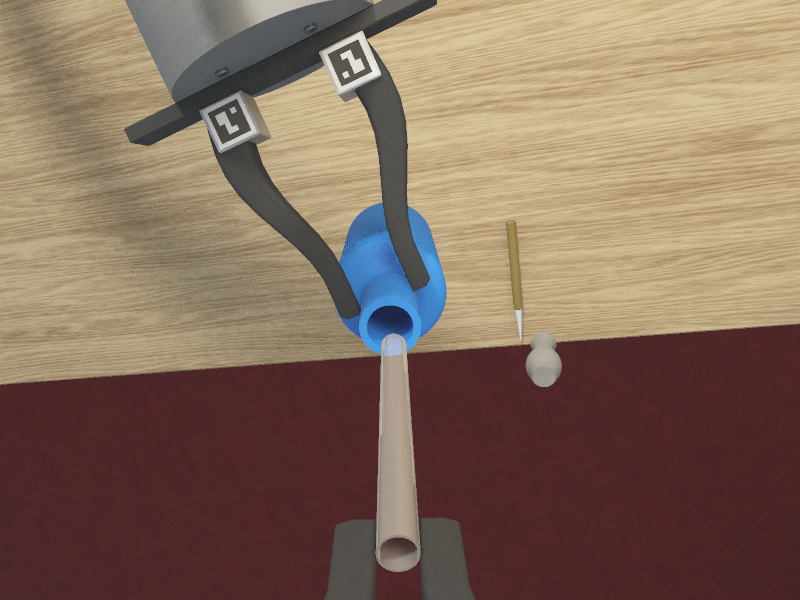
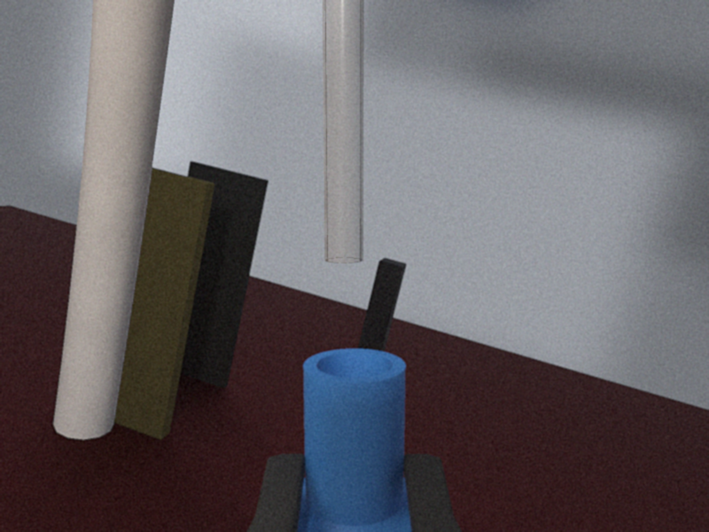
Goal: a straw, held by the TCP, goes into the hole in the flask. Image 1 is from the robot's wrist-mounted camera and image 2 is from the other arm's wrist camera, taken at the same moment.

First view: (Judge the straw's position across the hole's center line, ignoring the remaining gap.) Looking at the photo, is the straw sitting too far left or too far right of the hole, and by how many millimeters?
Too far right, 1 mm

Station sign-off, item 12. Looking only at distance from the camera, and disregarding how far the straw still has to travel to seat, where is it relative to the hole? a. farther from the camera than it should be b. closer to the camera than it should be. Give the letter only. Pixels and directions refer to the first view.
b
